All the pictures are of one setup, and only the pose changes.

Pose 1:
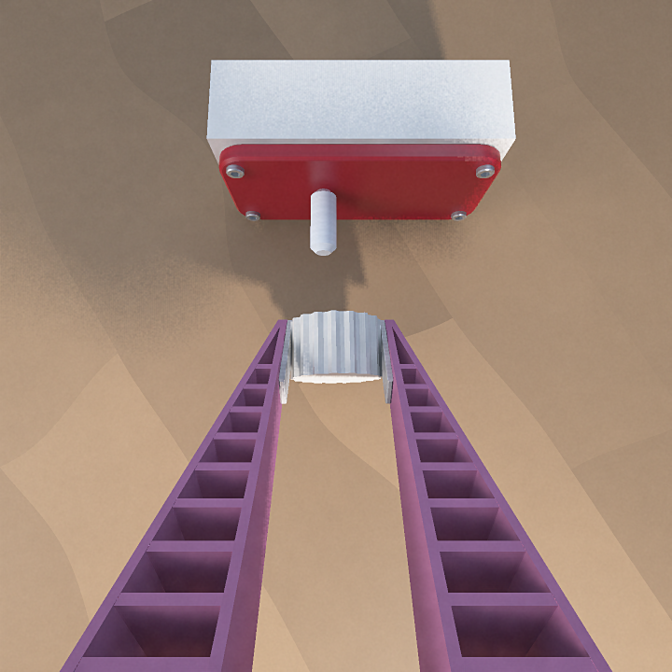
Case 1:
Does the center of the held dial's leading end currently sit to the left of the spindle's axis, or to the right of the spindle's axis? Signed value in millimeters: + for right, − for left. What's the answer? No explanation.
4.0

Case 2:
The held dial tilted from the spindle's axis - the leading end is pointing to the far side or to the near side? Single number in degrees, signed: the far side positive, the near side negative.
1

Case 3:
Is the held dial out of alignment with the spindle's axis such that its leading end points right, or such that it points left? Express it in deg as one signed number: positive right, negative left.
-1

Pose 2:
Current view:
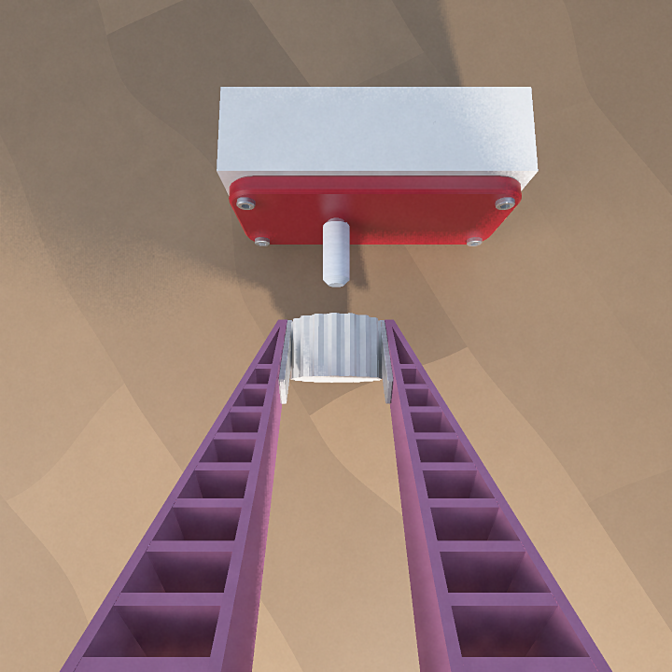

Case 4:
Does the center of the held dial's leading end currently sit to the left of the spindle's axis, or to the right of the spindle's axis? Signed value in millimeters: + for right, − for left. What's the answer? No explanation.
0.0

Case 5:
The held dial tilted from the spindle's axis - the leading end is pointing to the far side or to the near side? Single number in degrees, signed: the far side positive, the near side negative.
0

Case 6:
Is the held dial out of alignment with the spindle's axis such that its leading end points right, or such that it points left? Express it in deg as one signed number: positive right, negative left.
0

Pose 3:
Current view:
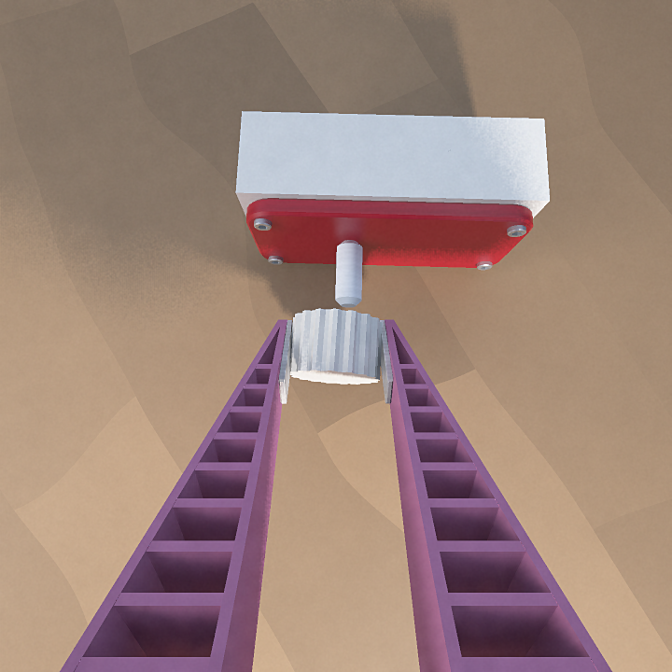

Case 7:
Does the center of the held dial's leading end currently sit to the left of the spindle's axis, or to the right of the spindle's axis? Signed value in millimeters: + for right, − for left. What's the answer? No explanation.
-3.2

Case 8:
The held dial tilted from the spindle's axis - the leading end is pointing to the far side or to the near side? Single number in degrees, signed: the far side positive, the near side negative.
2

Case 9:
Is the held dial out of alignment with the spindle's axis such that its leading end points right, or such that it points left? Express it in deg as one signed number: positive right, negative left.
2
